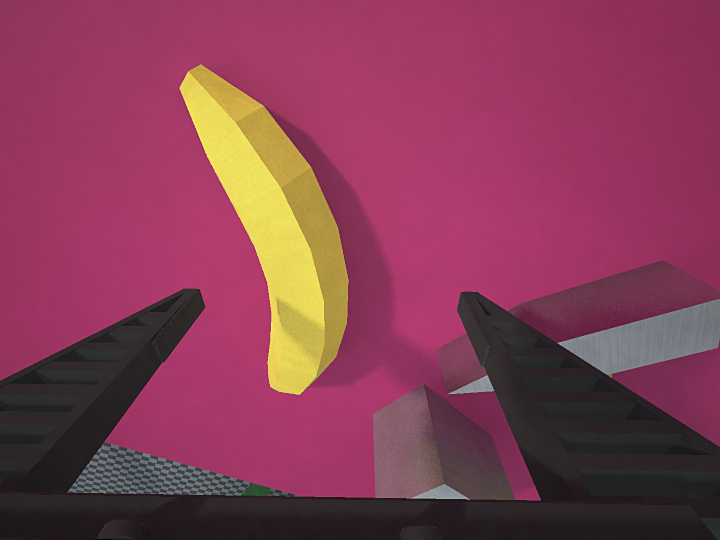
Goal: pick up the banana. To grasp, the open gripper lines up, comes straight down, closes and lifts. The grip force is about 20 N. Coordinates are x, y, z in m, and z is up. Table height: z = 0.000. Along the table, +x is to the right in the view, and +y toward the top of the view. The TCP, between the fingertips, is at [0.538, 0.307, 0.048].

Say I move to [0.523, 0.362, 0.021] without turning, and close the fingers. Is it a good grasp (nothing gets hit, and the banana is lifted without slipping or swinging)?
No
